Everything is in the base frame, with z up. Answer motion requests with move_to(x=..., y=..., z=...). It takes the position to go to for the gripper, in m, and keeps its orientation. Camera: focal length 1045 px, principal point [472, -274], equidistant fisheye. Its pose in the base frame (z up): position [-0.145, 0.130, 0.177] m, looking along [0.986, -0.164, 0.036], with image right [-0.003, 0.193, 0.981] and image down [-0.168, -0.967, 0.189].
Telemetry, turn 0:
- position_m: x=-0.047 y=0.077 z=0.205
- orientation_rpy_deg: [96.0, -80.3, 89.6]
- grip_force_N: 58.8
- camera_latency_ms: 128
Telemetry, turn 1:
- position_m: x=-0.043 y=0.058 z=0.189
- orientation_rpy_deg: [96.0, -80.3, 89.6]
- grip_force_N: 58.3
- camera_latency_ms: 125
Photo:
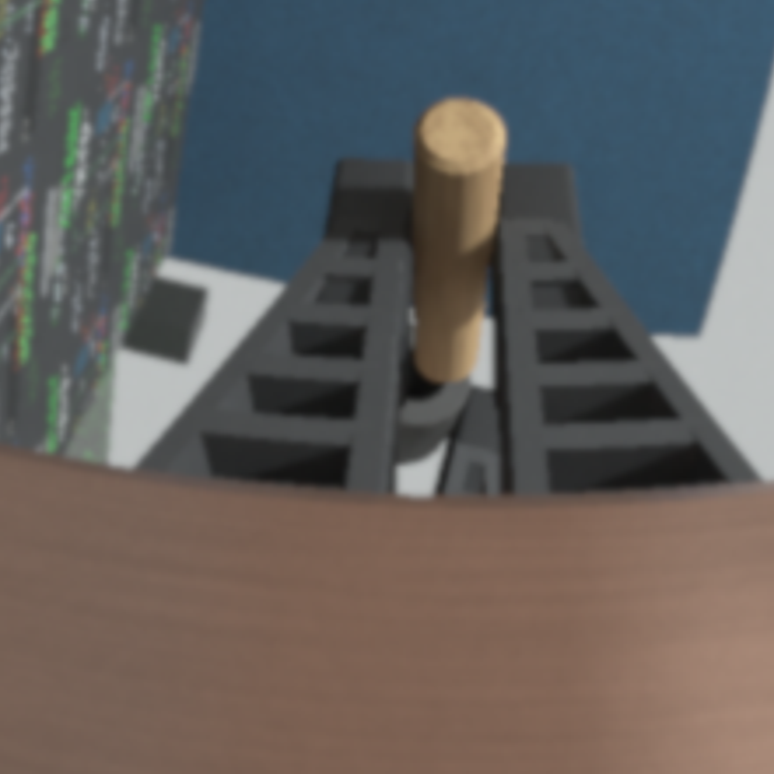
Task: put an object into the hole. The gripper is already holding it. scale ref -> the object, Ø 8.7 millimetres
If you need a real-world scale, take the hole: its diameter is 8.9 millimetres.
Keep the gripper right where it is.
move_to(x=-0.043, y=0.058, z=0.189)
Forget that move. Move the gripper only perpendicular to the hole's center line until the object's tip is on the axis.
move_to(x=-0.042, y=0.059, z=0.186)
